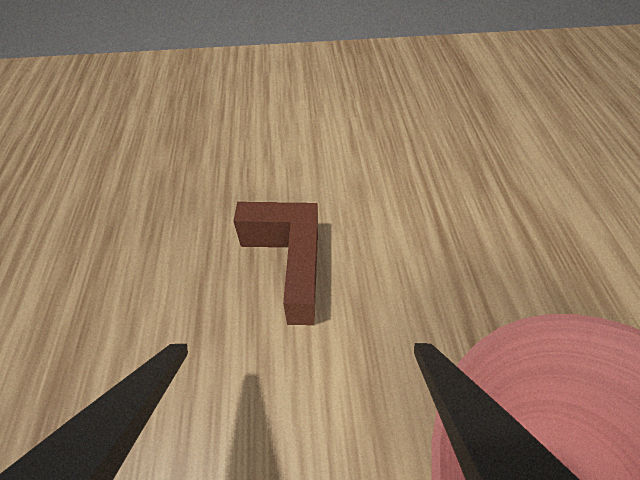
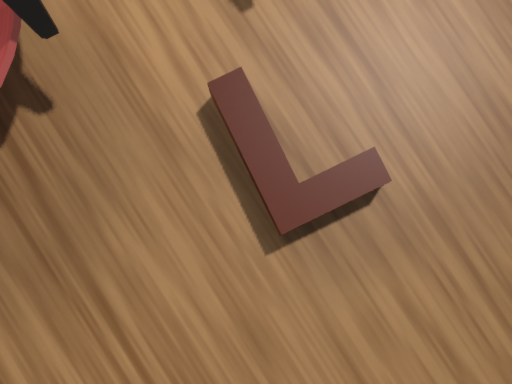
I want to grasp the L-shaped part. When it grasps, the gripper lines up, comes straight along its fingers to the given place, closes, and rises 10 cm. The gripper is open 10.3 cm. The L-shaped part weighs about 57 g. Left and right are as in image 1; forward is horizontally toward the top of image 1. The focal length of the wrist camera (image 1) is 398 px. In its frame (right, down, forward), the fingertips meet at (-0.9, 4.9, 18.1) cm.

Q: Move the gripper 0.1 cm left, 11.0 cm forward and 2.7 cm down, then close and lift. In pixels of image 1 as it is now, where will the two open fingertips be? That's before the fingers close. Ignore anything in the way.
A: (228, 204) and (381, 203)

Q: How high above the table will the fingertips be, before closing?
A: 3.9 cm

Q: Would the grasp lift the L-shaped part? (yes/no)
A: no

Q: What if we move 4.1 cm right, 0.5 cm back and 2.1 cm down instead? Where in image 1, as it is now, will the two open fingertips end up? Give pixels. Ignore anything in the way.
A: (280, 374) and (491, 373)

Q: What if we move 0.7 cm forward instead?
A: (190, 334) and (412, 333)
